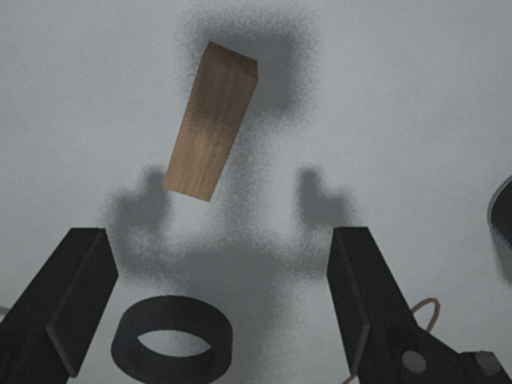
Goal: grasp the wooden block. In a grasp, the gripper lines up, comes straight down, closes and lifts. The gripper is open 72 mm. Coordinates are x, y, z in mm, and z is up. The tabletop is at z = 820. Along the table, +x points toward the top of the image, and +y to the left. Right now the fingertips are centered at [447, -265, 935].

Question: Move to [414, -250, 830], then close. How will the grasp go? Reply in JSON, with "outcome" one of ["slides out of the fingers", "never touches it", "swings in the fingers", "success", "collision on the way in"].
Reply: {"outcome": "success"}

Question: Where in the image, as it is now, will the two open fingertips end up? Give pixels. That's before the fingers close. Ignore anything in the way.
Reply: [154, 174] and [268, 174]

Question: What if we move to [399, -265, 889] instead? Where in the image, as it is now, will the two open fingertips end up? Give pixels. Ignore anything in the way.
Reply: [162, 259] and [302, 258]

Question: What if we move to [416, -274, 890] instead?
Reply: [175, 233] and [323, 232]

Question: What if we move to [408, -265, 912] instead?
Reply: [149, 279] and [309, 278]

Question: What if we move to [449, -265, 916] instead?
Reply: [128, 212] and [320, 211]

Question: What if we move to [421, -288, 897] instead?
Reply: [201, 235] and [356, 234]

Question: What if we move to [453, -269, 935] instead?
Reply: [121, 237] and [344, 236]
